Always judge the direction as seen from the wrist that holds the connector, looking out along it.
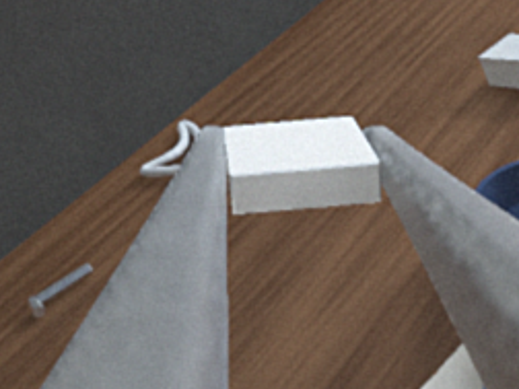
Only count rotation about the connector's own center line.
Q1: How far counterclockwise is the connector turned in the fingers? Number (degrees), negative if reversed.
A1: 4

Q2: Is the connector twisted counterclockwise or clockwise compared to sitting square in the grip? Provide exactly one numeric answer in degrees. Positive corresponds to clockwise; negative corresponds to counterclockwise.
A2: -4
